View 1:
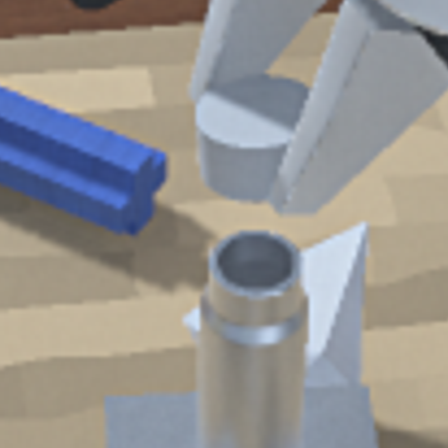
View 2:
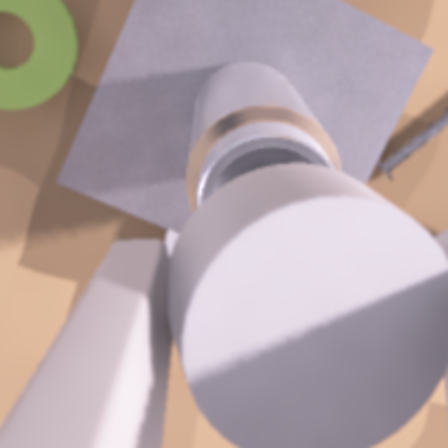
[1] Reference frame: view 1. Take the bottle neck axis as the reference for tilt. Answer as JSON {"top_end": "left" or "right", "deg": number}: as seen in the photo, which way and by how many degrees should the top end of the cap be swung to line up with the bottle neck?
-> {"top_end": "right", "deg": 5.0}
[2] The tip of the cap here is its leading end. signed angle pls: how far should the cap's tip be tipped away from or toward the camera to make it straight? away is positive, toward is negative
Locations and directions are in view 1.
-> +7.9°
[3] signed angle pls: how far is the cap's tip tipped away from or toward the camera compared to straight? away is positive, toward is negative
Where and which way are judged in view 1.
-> -7.9°
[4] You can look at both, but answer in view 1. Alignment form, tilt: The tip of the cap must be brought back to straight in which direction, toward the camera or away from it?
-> The tip must be brought back 7.9° away from the camera.
